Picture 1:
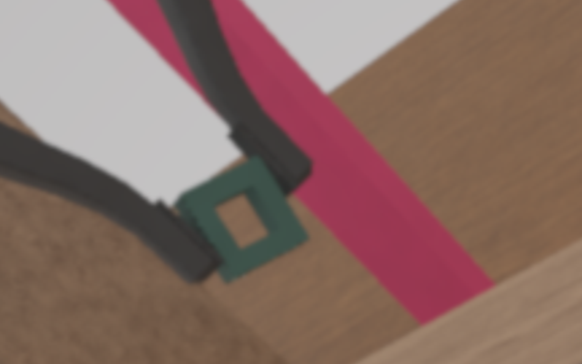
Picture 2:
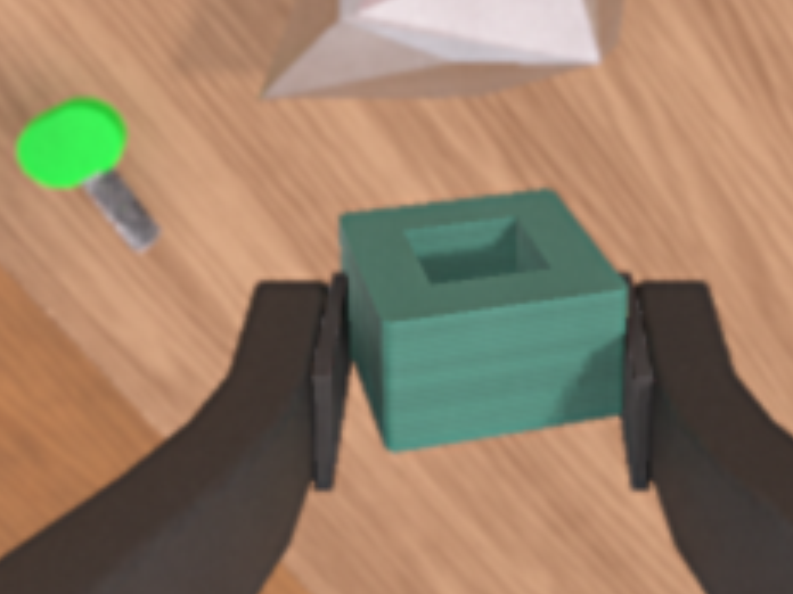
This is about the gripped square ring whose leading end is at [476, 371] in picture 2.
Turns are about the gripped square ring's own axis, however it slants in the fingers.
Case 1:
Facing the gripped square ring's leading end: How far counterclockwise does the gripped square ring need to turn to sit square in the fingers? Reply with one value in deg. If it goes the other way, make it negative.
15.4
